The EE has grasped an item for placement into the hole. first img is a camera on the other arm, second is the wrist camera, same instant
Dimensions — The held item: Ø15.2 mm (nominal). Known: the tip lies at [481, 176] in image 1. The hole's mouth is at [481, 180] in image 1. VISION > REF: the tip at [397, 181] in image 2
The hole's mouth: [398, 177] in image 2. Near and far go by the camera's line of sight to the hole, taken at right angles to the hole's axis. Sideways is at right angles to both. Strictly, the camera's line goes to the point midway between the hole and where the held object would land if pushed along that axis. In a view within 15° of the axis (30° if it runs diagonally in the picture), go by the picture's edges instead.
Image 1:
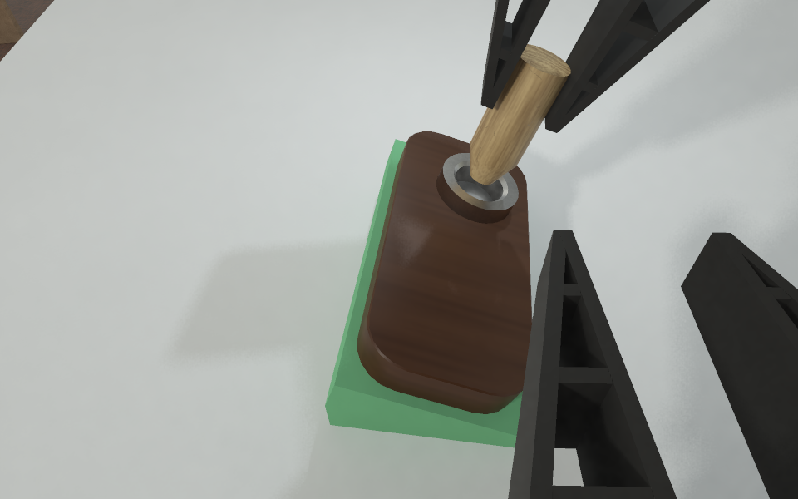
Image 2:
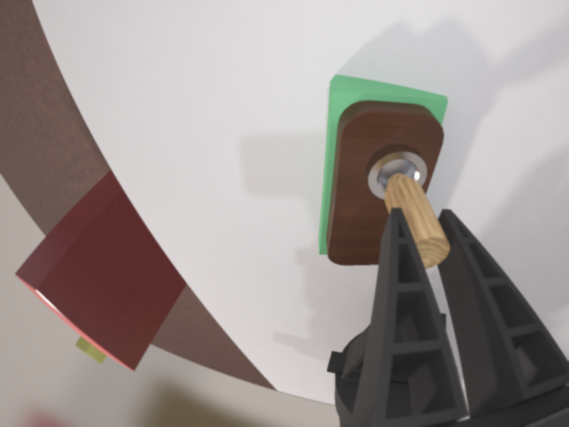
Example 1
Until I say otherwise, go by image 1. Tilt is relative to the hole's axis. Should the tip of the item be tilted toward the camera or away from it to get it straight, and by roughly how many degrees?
Away from the camera, 3.4°

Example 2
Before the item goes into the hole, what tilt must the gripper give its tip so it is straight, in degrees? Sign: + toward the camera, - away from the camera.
-3.4°

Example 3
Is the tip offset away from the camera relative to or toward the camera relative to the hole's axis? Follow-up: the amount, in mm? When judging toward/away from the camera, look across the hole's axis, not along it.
1 mm toward
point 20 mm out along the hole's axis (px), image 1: [510, 128]
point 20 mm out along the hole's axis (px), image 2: [411, 212]
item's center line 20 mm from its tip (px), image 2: [411, 214]
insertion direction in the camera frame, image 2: [0.01, -0.71, 0.70]
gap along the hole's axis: 2 mm
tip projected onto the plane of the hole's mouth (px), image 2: [396, 178]
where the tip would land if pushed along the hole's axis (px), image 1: [478, 180]
